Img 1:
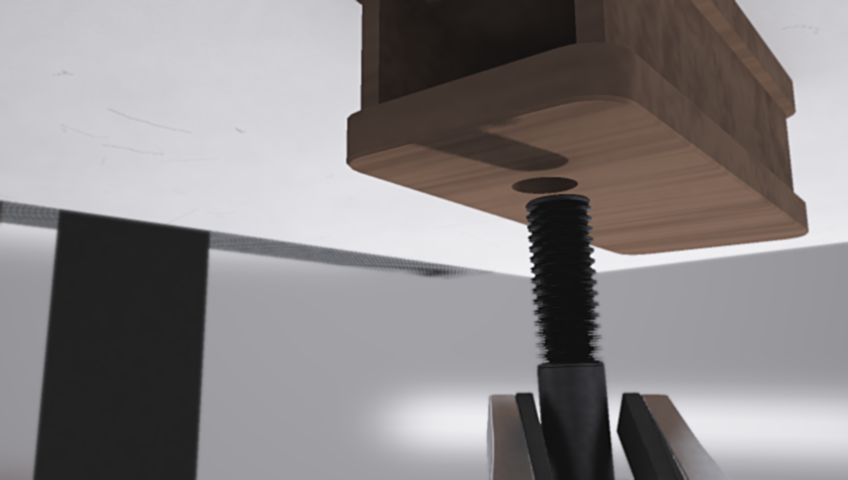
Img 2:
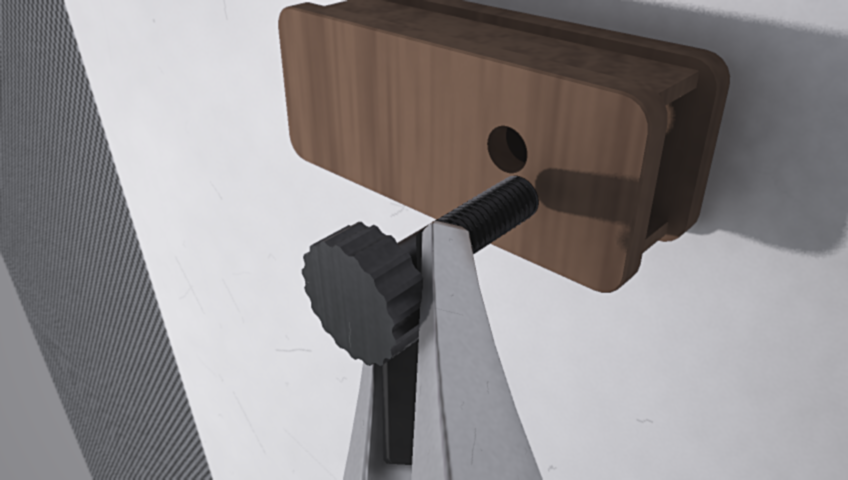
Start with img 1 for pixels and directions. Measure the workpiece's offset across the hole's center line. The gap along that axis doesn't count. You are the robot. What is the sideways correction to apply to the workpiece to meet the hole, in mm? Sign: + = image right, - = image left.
-2 mm

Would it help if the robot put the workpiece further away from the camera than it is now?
Yes

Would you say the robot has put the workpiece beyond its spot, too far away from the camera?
No

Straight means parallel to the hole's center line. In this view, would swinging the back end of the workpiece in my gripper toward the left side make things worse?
No

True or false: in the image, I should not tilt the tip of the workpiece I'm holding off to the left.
True
